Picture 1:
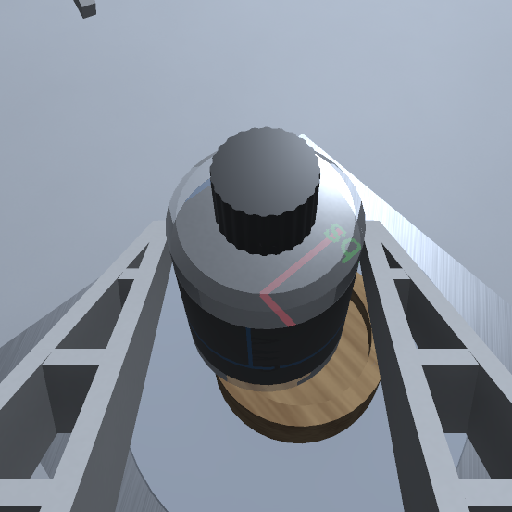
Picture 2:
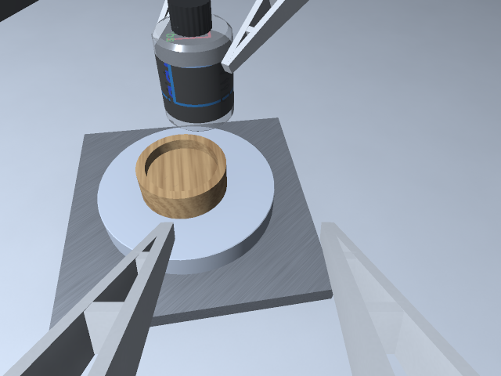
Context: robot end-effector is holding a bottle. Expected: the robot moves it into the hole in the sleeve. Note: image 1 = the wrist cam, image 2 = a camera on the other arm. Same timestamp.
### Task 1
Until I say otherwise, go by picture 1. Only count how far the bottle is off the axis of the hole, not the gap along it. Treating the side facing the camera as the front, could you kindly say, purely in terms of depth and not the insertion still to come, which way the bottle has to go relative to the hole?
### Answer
Toward the back
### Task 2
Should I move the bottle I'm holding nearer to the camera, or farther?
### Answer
I should move it farther.
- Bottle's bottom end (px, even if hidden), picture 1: (266, 317)
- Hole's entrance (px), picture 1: (299, 330)
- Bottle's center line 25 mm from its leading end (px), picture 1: (266, 265)
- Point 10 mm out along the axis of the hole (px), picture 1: (300, 315)
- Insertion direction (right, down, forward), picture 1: [0.00, 0.62, 0.79]
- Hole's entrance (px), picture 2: (181, 163)
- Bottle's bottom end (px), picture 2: (200, 111)
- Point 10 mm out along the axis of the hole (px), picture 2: (179, 151)
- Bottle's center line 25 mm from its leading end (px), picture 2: (196, 68)
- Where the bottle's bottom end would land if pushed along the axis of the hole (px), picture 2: (204, 158)
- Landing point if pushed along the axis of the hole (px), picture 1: (268, 368)
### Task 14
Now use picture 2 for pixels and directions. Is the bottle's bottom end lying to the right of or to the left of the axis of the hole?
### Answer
Right
